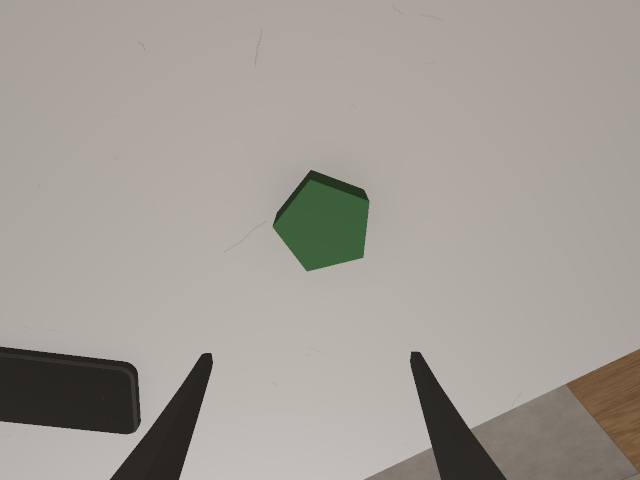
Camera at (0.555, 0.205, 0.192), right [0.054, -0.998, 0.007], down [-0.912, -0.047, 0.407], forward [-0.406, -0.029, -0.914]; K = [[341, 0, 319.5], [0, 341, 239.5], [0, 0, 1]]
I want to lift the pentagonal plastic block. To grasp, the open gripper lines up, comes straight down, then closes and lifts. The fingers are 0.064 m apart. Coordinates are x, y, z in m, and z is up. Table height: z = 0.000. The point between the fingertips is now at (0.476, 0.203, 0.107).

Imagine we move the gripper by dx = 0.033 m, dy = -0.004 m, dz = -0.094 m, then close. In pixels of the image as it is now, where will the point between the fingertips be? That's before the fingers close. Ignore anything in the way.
(323, 182)

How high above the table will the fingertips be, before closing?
0.013 m

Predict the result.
A finger catches its edge, and pushes it aside.

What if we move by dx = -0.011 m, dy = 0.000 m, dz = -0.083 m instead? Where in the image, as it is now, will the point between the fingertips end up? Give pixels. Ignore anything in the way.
(312, 266)

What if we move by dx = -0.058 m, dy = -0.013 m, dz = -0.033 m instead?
(335, 401)

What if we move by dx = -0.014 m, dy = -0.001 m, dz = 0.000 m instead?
(313, 389)
